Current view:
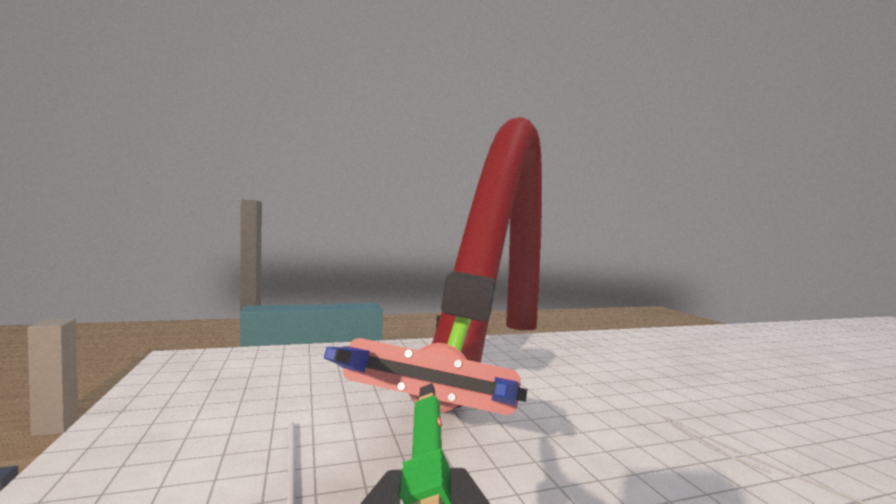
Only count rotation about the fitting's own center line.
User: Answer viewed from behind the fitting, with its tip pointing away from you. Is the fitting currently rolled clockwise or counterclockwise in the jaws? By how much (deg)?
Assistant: 21° counterclockwise
